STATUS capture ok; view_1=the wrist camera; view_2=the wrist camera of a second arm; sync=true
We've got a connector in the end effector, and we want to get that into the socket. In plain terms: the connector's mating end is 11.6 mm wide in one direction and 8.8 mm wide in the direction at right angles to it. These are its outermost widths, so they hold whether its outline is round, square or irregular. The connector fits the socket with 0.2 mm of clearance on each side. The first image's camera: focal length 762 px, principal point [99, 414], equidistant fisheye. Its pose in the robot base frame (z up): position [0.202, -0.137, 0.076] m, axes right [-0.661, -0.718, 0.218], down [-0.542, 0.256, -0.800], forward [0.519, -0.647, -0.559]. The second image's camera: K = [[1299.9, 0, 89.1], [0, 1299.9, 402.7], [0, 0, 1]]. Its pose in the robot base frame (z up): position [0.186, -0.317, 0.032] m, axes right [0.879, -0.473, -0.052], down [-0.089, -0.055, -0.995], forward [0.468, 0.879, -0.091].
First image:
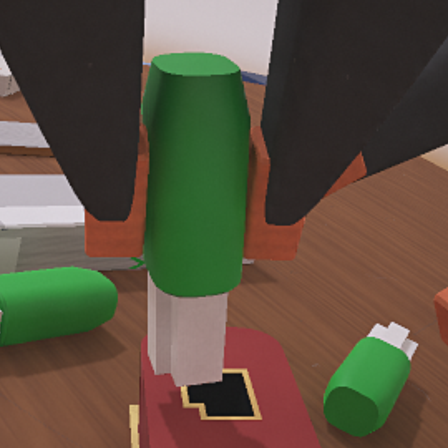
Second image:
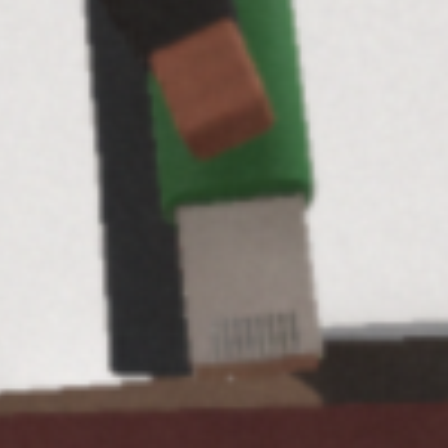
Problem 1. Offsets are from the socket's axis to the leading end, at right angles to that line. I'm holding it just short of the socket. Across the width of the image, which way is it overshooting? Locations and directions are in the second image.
To the right.
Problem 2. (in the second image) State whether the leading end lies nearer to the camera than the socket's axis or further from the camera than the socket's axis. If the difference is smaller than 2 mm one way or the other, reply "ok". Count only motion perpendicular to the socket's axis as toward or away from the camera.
further
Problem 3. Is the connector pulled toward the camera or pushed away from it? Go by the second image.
pushed
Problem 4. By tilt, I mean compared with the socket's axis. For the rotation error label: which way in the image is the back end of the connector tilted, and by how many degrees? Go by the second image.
Left, 5.3°
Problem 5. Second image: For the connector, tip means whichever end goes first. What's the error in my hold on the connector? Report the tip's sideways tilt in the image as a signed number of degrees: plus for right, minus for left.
5.3°
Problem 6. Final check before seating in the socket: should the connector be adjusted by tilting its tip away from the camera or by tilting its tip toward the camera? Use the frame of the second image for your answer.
It should be adjusted by tilting its tip 3.1° away from the camera.
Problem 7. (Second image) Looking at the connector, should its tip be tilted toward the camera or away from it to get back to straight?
away
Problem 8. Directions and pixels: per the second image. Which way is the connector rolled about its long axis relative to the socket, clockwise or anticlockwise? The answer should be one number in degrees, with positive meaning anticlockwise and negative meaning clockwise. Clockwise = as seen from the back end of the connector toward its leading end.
9.4
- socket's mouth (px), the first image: [225, 393]
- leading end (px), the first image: [188, 361]
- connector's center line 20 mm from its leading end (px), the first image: [192, 238]
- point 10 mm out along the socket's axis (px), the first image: [231, 335]
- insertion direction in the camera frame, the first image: [0.00, 0.82, 0.57]
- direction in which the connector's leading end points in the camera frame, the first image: [0.04, 0.76, 0.65]
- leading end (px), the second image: [256, 367]
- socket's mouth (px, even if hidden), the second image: [248, 423]
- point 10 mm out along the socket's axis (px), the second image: [247, 308]
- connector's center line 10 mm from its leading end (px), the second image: [244, 262]
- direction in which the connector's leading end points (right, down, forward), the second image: [0.08, 0.98, -0.19]
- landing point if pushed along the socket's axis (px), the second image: [257, 429]
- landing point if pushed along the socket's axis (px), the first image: [186, 393]
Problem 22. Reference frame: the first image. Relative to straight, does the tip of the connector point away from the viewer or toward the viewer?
away
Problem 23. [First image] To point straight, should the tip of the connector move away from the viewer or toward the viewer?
toward
